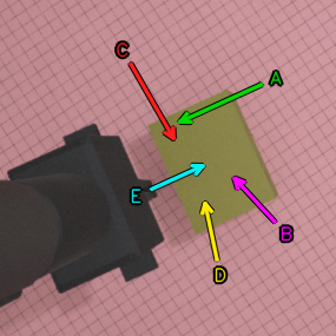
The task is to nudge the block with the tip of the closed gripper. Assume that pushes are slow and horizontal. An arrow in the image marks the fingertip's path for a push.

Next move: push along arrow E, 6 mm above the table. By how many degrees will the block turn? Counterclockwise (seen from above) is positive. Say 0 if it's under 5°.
0
